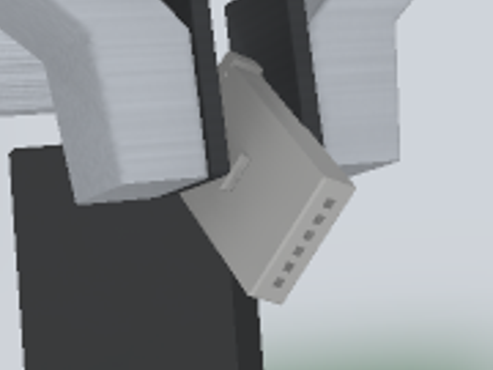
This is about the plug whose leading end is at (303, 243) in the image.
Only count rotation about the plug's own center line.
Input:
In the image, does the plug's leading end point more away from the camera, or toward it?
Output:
toward
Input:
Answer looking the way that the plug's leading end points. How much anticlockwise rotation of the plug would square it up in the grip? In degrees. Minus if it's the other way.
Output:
-23
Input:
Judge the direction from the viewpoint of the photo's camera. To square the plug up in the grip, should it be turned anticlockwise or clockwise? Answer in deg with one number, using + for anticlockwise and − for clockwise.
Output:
23
